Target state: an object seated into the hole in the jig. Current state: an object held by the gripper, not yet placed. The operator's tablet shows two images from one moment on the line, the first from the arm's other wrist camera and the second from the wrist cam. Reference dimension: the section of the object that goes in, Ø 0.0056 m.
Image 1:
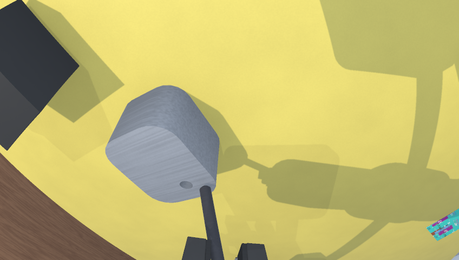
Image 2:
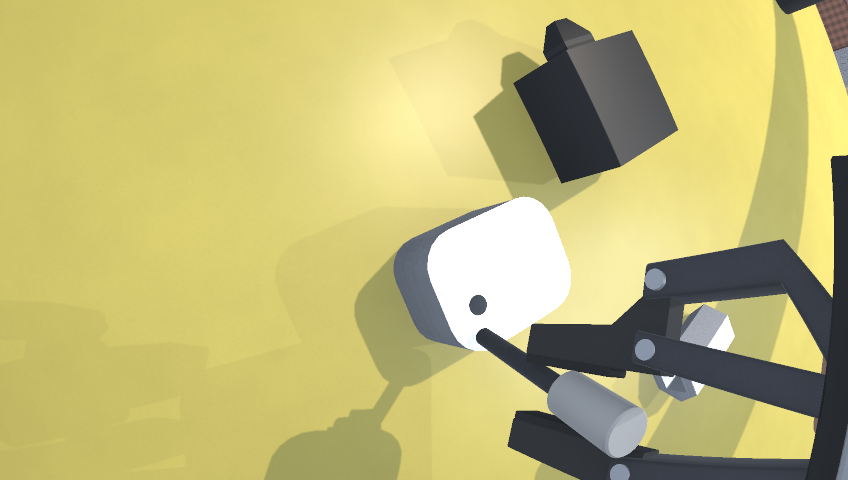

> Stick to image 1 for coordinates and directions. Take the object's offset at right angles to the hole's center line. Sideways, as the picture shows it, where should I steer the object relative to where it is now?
Further left
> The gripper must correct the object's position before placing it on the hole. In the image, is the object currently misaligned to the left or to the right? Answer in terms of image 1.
To the right
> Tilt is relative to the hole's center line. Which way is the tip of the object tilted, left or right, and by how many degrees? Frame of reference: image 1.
Left, 13 degrees
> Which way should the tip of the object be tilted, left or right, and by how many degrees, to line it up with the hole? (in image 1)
Right, 13 degrees
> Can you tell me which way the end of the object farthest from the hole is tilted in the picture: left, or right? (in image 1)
Right
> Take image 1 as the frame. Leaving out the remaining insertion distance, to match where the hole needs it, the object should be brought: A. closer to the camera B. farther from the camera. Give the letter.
B
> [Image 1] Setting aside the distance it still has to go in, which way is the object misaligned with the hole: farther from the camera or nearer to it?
Nearer
